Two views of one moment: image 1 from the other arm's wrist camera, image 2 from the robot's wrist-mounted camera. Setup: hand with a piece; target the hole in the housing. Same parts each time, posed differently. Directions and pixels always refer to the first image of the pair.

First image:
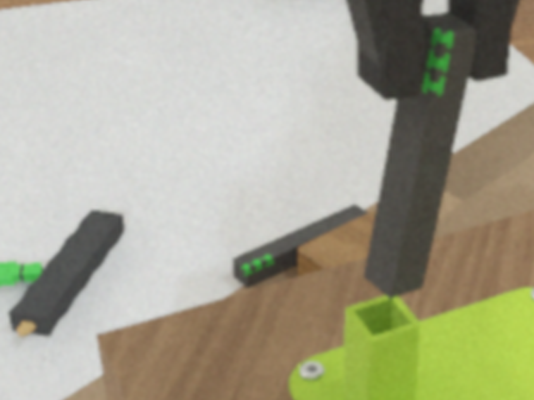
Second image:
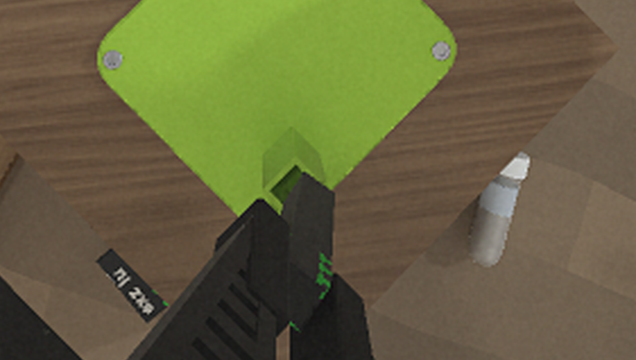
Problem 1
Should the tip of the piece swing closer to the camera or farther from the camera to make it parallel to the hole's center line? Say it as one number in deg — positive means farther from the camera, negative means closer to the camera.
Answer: 4

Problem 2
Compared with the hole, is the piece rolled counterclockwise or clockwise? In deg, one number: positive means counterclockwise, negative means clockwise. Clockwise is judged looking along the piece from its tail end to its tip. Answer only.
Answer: 11

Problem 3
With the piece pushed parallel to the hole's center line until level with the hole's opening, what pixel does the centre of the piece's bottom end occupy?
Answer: (391, 327)

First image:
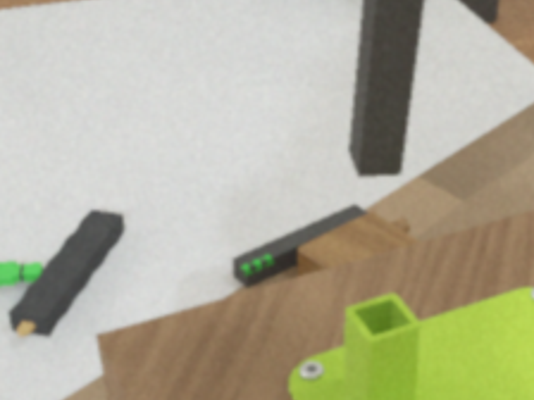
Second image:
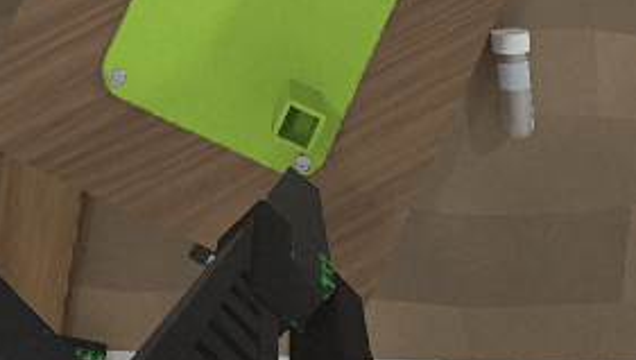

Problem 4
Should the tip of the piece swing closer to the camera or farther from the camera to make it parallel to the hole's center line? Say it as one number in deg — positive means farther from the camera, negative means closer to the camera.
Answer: -4

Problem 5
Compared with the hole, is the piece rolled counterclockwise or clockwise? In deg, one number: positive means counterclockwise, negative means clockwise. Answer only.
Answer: -13

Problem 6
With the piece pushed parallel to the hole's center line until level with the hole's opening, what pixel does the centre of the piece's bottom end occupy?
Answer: (370, 304)

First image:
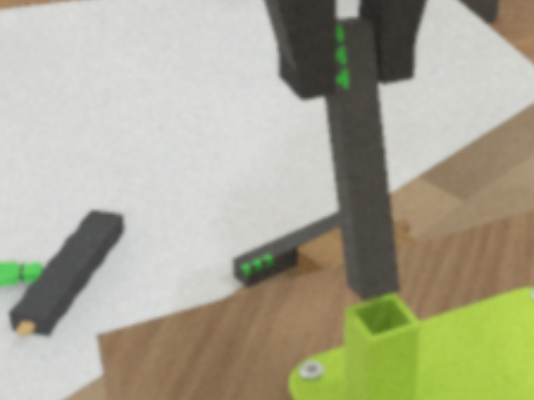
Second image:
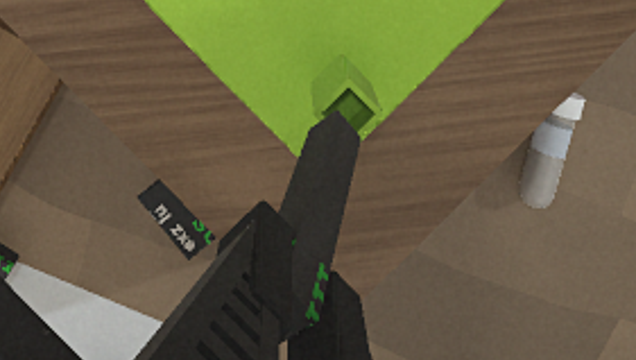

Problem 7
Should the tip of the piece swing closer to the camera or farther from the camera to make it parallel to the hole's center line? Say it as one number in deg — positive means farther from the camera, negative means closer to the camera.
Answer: 15

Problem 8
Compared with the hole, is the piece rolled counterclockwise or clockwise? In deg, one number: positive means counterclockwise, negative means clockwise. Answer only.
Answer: -5

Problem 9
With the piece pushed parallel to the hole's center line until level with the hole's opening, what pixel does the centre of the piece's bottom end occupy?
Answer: (373, 304)

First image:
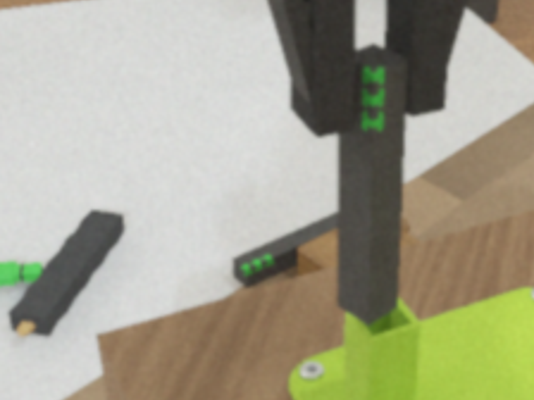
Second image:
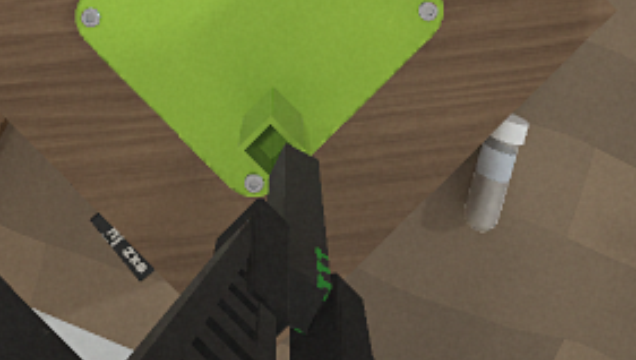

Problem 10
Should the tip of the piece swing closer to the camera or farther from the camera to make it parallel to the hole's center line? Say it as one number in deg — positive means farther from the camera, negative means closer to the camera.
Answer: 0

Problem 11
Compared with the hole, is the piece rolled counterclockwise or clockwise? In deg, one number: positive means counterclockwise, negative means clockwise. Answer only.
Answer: 19

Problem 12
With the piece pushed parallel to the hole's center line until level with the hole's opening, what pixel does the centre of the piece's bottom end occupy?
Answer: (367, 331)
